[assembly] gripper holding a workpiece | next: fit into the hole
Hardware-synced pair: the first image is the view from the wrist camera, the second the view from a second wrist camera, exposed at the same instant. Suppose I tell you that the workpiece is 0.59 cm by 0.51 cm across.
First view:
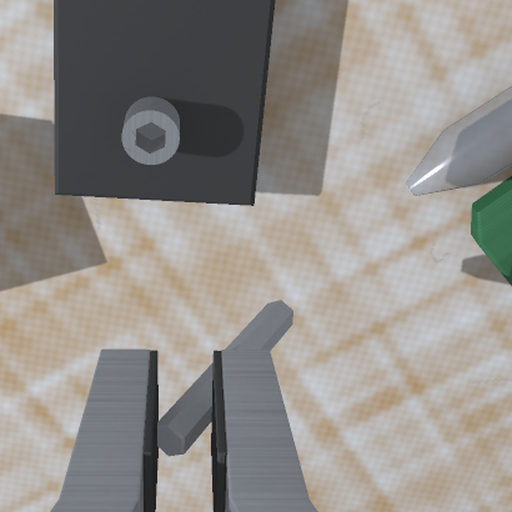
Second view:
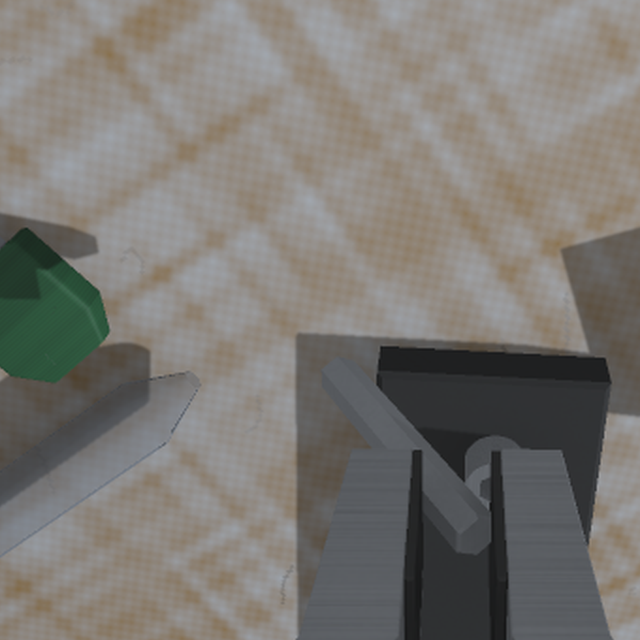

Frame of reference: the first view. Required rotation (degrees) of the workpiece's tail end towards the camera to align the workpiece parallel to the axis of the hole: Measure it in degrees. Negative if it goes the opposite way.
-3
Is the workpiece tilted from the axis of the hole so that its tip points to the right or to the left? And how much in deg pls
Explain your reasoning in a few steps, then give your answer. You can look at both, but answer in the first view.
Tip at (280, 313)
30 mm back along its center line: (203, 401)
If it were straight, that would be at (300, 419)
The difference has a component of 95.0 px to the left
At about 6.58 px/mm, that's 95.0 / 6.58 = 14.4 mm
Its tail end leans asin(14.4 / 30) = 29° that way, so its tip points to the right
=> Right, 29 deg
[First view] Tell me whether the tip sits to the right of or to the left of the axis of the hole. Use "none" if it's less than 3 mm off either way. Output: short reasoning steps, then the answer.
Tip at (280, 313), hole at (150, 138)
Gap along the axis ≈ 12.0 mm
Pushed straight in, it lands at (274, 280)
Its miss has a component of 114.6 px to the right
Scale that way ≈ 5.33 px/mm
Offset = 114.6 / 5.33 = 21.5 mm
=> Right
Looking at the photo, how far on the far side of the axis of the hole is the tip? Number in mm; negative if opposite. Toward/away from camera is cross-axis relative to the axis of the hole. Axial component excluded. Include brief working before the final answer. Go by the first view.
The first view: tip at (280, 313), hole at (150, 138)
The second view: tip at (337, 372), hole at (495, 489)
Let g be the gap along the axis, d the offset away from the first view's camera, and s the offset to the right in the first view
s ≈ 21.5 mm
In the first view it looks 28.6 mm out along the axis: 0.35 g + 0.92 d - 0.19 s = 28.6
In the second view it looks -17.5 mm out along the axis: 0.6 g - 0.8 d + 0.01 s = -17.5
Solving: g = 11.8 mm, d = 31.0 mm
=> 31.0
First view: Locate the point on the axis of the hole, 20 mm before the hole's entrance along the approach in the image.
(145, 181)
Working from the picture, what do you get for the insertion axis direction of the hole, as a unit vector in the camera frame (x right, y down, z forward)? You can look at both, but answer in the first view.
[-0.01, -0.42, 0.91]
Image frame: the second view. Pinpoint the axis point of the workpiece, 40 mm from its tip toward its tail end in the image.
(474, 532)
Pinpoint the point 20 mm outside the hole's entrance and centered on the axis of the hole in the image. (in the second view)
(499, 570)
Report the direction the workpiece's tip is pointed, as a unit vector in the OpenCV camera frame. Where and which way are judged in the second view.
[-0.49, -0.39, 0.78]
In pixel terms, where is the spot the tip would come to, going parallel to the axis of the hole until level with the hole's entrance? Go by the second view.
(345, 333)
